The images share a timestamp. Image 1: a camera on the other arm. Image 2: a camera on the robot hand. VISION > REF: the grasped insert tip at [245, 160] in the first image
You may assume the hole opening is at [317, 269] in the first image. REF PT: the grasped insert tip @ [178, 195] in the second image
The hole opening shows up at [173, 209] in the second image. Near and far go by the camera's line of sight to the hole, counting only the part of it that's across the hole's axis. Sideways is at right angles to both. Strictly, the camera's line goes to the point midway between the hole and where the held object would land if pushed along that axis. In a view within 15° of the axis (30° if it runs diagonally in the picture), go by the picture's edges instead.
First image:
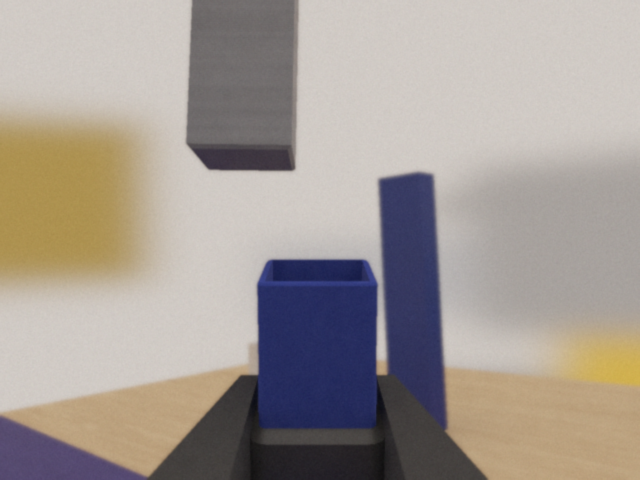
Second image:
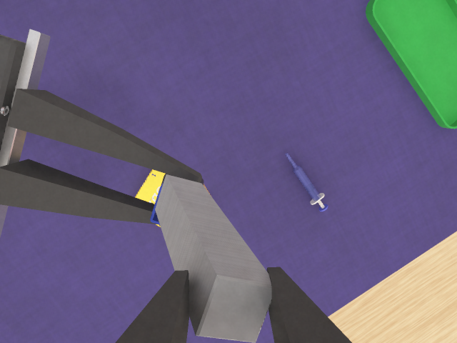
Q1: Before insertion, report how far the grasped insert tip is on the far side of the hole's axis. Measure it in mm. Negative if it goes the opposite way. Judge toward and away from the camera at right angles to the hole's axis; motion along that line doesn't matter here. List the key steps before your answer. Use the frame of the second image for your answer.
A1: The second image: tip at [178, 195], hole at [173, 209]
The first image: tip at [245, 160], hole at [317, 269]
Let g be the gap along the axis, d the offset away from the second image's camera, and s the offset to the right in the second image
s ≈ -0.4 mm
In the second image it looks -6.1 mm out along the axis: 0.29 g + 0.96 d = -6.1
In the first image it looks 17.8 mm out along the axis: 0.98 g - 0.01 d + 0.22 s = 17.8
Solving: g = 18.1 mm, d = -11.8 mm
=> -11.8
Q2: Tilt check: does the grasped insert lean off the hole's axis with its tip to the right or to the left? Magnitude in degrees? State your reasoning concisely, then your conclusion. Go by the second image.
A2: Tip at [178, 195]
50 mm back along its center line: [204, 247]
If it were straight, that would be at [162, 234]
The difference has a component of 43.8 px to the right
At about 3.21 px/mm, that's 43.8 / 3.21 = 13.6 mm
Its rear end leans asin(13.6 / 50) = 16° that way, so its tip points to the left
=> Left, 16°
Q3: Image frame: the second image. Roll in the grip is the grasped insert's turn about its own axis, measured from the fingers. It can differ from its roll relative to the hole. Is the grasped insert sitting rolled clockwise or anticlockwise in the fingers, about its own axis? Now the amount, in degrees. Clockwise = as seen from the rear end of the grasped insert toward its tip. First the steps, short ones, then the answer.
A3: Across its tip, its midline runs from [161, 191] to [194, 199]
Square in the fingers, that would run from [161, 197] to [195, 193]
So it's rolled about 21° clockwise
=> Clockwise, 21°
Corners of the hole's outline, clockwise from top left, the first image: [272, 260], [362, 260], [370, 281], [264, 281]
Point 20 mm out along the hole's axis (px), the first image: [317, 149]
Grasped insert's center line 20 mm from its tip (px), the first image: [248, 44]
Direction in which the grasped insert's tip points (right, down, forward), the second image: [-0.28, -0.26, 0.93]
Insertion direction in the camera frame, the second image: [-0.02, -0.17, 0.99]
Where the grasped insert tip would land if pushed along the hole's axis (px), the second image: [181, 186]
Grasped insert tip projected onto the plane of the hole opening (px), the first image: [247, 269]
